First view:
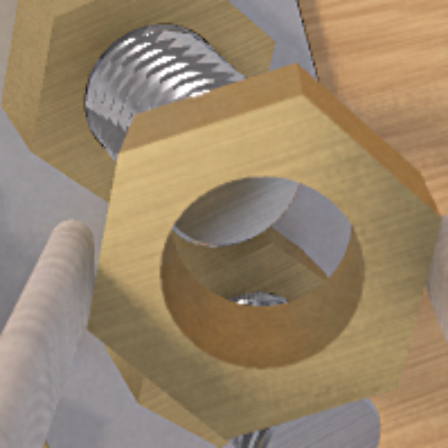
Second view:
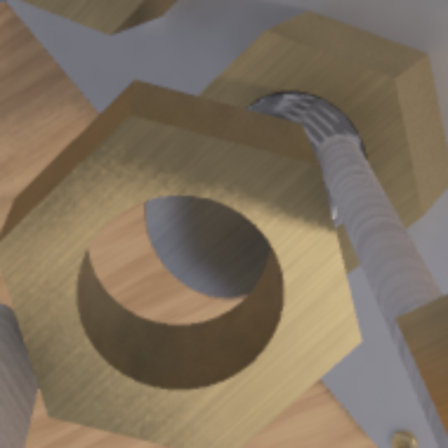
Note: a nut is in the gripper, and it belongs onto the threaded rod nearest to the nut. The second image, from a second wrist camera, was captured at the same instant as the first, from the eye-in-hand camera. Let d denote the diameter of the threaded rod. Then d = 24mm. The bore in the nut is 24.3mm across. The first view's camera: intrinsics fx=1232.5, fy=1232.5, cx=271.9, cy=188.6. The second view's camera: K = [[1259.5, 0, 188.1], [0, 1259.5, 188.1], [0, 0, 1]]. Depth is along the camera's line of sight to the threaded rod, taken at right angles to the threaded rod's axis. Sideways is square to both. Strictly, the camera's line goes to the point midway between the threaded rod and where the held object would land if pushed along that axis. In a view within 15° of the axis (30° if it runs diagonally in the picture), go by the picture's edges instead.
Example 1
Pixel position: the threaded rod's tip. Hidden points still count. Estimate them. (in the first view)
(233, 176)

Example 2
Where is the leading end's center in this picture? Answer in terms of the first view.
(261, 221)

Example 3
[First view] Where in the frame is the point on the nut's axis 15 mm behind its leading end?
(262, 259)

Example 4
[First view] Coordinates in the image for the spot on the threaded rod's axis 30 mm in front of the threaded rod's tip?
(329, 276)

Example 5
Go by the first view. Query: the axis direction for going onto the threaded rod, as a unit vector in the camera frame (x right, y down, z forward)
[-0.41, -0.41, 0.81]

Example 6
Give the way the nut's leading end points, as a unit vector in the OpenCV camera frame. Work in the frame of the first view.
[-0.01, -0.28, 0.96]

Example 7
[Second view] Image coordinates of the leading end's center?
(179, 239)

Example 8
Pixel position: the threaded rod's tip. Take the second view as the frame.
(215, 225)

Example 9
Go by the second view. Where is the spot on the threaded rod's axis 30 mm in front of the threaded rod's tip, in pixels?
(113, 301)

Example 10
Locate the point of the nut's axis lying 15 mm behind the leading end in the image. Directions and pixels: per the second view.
(180, 278)

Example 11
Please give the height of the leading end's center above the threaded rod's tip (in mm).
11.4

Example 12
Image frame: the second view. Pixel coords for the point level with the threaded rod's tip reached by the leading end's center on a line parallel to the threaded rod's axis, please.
(214, 213)

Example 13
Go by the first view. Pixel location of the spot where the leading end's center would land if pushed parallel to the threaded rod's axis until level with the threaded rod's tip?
(229, 187)

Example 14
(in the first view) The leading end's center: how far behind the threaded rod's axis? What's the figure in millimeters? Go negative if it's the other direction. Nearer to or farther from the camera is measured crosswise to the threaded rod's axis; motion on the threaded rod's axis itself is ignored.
0.8

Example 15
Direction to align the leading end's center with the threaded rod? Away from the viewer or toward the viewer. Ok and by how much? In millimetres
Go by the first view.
0.8 mm toward

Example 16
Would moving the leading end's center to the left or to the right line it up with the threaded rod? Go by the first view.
Right

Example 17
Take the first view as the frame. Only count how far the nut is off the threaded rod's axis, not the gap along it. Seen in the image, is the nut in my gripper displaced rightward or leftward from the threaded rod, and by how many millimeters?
Leftward, 1.5 mm

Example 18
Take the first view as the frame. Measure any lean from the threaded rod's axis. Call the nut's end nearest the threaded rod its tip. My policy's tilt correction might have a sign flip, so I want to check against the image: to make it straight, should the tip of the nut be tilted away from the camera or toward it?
The tip should be tilted toward the camera.

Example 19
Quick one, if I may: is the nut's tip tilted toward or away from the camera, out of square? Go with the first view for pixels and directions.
Away

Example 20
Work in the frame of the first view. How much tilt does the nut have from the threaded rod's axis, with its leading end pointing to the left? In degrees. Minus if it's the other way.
-12

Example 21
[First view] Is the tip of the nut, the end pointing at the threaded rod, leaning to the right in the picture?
Yes

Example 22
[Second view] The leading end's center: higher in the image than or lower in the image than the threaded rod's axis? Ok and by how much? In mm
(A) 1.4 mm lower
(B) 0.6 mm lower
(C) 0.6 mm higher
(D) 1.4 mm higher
D

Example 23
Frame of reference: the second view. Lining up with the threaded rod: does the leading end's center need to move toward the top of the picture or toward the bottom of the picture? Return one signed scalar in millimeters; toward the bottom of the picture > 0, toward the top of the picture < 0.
1.4

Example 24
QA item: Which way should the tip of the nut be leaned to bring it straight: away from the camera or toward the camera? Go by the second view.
The tip should be leaned 21° toward the camera.

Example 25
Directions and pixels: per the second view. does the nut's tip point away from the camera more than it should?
yes
